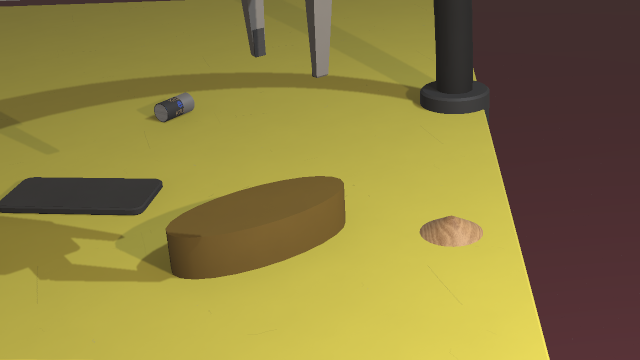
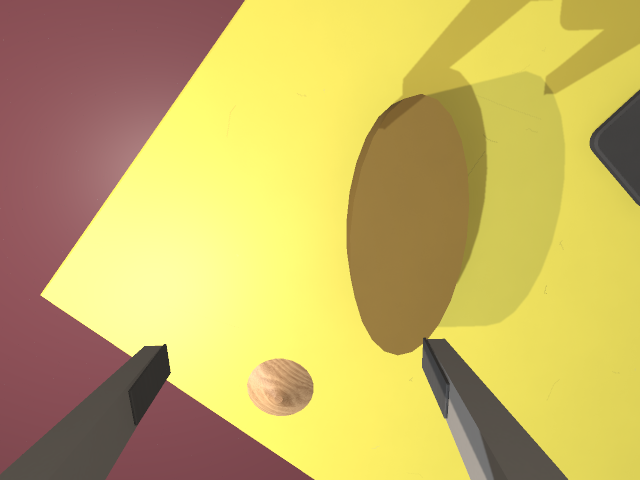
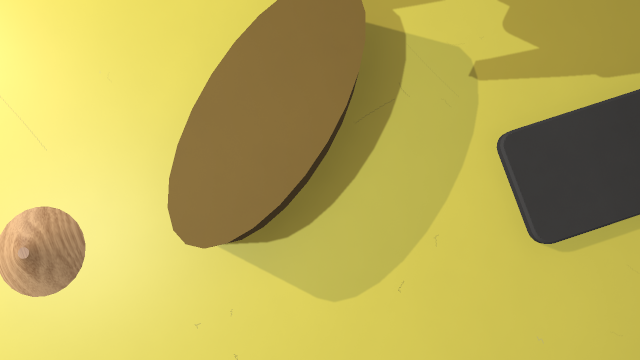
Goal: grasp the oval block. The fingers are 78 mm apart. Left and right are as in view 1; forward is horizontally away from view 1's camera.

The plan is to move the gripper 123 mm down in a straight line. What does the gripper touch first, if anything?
Nothing
